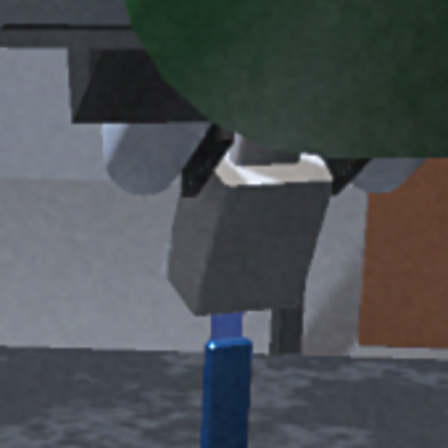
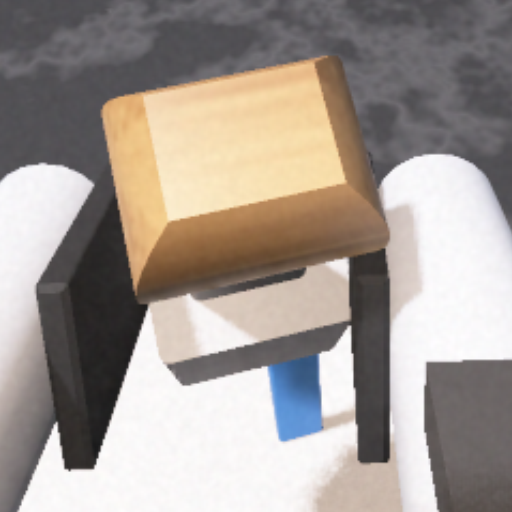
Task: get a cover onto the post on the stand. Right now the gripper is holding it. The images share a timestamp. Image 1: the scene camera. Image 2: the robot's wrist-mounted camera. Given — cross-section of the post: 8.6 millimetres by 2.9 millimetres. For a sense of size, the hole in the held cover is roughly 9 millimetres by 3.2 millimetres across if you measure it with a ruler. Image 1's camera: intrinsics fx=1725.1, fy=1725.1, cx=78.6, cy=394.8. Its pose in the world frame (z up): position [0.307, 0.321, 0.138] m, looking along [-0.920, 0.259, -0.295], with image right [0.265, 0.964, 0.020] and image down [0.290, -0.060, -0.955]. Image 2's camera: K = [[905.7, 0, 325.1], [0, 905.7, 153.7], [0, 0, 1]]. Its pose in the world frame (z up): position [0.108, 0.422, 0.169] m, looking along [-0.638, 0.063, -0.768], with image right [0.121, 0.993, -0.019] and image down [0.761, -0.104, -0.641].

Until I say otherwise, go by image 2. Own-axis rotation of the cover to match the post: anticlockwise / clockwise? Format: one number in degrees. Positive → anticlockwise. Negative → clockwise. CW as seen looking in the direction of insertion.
1

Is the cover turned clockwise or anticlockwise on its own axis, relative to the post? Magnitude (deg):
clockwise, 1 degree

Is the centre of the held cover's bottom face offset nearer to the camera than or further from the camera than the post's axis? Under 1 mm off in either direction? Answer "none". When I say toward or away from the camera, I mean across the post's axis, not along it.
nearer

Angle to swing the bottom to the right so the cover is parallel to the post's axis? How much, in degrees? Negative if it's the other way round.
2

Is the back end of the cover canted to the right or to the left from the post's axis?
right

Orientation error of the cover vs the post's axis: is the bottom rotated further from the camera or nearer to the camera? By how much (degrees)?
further, 21 degrees

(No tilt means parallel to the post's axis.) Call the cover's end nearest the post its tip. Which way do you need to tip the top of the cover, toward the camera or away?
away

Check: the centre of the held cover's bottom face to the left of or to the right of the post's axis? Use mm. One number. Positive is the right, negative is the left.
-5.4

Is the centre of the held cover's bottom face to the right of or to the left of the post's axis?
left

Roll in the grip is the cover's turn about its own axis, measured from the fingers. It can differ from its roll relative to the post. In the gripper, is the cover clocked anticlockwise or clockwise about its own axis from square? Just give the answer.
anticlockwise
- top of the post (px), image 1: [229, 339]
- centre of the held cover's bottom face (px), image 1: [229, 289]
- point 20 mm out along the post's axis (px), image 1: [234, 224]
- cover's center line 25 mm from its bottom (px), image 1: [265, 154]
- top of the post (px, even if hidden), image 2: [284, 275]
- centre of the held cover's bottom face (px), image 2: [247, 312]
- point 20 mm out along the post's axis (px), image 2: [275, 188]
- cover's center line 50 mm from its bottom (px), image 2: [244, 195]
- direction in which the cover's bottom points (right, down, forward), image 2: [-0.08, 0.33, 0.94]
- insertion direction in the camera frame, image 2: [0.02, 0.64, 0.77]
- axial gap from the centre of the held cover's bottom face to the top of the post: 12.1 mm
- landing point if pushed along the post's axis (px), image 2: [255, 359]
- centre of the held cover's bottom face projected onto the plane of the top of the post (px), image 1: [226, 360]

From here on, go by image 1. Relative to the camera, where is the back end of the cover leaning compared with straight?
Toward the camera

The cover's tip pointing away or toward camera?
away

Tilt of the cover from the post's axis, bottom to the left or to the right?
left

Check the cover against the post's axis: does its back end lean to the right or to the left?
right
